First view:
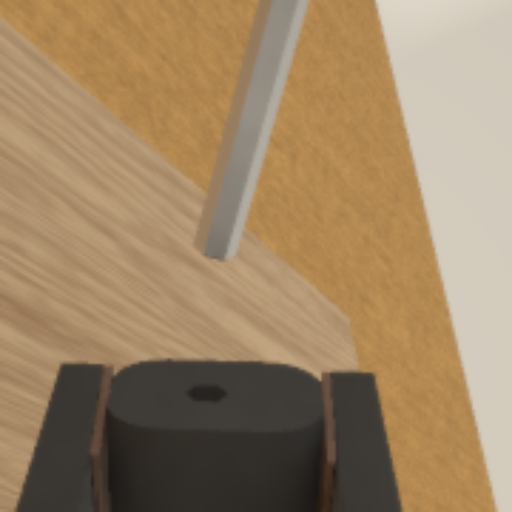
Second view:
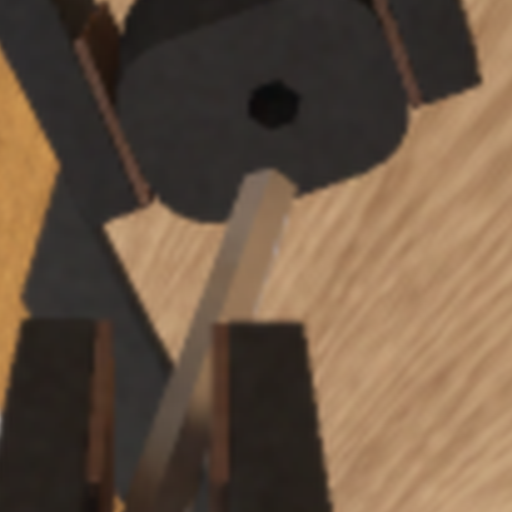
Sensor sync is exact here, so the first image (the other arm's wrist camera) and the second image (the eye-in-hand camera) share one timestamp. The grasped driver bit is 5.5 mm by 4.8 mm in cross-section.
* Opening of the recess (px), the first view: (207, 393)
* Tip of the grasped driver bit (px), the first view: (213, 252)
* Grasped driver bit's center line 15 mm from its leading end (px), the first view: (245, 137)
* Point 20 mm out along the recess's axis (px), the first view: (209, 249)
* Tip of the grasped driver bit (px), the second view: (269, 190)
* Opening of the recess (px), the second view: (273, 105)
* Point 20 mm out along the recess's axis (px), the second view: (280, 200)
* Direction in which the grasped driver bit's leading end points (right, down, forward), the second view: [0.23, -0.62, 0.75]
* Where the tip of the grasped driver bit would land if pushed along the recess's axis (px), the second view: (263, 95)
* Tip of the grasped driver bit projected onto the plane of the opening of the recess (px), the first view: (210, 398)
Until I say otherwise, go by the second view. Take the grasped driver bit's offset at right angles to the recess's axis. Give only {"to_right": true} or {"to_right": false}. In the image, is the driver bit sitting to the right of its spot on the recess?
{"to_right": false}
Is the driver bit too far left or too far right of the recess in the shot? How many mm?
Left, 0.9 mm
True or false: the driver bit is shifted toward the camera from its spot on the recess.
True
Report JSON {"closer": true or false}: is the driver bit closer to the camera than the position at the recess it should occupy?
{"closer": true}
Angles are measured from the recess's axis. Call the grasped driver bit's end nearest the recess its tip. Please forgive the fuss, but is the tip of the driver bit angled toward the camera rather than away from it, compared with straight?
Yes
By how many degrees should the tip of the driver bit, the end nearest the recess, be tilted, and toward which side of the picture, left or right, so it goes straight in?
13° to the left
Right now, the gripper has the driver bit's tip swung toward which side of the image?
Right
